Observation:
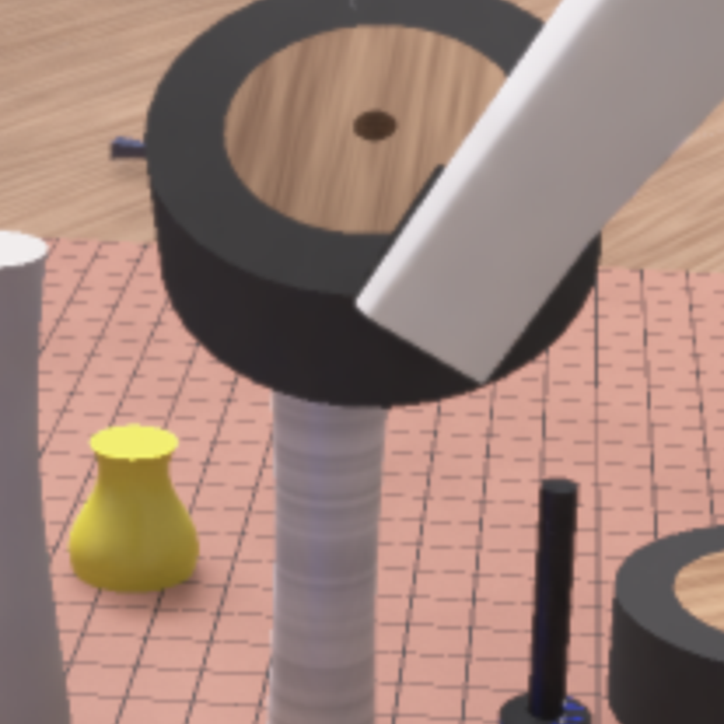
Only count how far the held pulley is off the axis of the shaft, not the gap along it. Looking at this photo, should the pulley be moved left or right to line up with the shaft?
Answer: It should be moved right.
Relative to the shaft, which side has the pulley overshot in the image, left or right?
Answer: Left
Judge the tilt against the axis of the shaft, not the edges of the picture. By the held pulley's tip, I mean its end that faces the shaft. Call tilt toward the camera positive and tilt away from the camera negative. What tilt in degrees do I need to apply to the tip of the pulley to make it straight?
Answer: +28°
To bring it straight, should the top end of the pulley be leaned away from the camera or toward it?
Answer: Lean it 28 degrees away from the camera.
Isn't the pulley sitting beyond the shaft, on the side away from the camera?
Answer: Yes
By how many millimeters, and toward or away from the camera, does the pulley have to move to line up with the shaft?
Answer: 1.5 mm toward the camera.
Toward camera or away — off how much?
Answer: 1.5 mm away from the camera.
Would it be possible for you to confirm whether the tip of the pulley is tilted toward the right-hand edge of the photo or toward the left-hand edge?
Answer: It is tilted toward the right-hand edge.
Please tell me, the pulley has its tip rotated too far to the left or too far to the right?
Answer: Too far to the right.
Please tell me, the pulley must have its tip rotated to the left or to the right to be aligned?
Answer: To the left.
